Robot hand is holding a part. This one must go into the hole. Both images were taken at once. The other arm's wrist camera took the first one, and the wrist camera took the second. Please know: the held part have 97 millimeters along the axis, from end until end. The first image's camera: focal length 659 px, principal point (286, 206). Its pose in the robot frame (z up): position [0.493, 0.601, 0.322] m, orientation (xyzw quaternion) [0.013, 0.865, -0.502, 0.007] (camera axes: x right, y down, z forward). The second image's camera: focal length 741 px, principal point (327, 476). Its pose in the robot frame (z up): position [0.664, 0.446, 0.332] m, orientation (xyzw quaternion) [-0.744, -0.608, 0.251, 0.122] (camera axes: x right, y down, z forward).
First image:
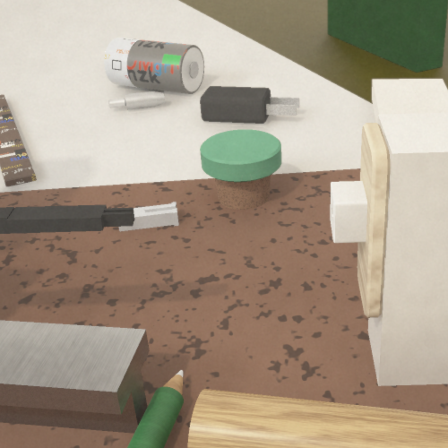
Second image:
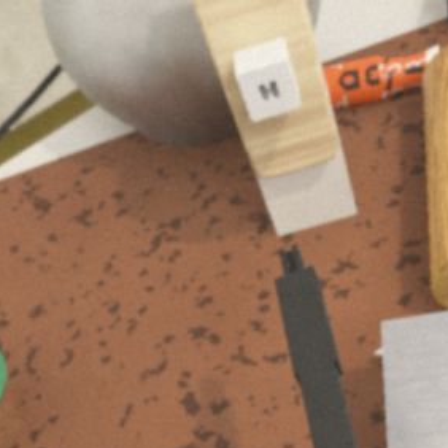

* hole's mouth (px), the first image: (332, 212)
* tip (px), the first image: (133, 216)
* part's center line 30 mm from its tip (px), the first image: (31, 219)
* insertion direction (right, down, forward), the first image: [1.00, -0.03, 0.00]
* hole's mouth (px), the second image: (269, 91)
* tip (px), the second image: (290, 253)
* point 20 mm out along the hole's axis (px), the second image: (277, 138)
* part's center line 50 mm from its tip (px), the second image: (332, 435)
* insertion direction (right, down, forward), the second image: [-0.14, -0.84, 0.52]
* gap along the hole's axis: 60 mm
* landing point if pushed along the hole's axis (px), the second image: (264, 94)
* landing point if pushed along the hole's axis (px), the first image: (331, 211)
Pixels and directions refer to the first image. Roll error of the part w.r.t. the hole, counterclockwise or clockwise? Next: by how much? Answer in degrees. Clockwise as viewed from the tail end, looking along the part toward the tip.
counterclockwise, 3°
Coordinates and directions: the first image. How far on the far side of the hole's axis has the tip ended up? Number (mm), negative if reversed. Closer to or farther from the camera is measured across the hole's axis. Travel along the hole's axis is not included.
1
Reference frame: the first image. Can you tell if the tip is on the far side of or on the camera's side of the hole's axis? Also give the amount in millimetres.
far side, 1 mm
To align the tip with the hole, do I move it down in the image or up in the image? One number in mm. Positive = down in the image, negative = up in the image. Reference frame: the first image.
0
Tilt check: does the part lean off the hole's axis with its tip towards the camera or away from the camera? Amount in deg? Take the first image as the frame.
away, 3°
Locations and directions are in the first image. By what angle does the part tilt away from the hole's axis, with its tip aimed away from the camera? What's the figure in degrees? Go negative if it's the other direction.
3
